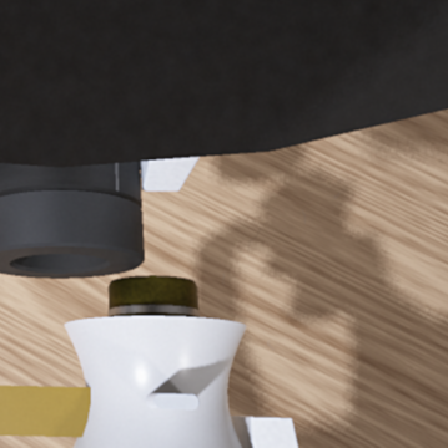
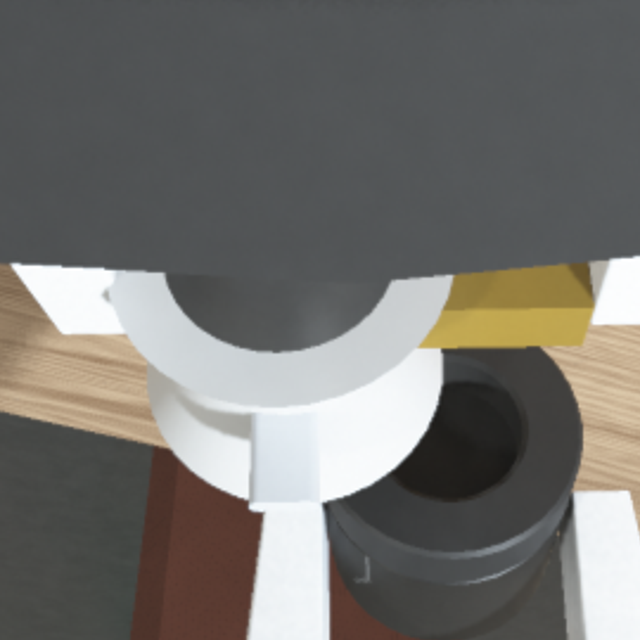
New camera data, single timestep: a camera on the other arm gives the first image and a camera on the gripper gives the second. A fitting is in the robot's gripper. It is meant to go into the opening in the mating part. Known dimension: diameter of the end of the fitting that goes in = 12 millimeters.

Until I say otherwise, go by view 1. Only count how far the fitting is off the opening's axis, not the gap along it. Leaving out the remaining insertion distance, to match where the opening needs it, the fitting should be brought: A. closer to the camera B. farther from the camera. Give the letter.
A

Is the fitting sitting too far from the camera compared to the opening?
Yes

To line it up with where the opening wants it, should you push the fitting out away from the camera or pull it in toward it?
Pull in

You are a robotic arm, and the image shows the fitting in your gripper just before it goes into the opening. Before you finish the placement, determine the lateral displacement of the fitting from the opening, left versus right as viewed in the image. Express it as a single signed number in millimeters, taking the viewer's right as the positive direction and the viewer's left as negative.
+12.4 mm
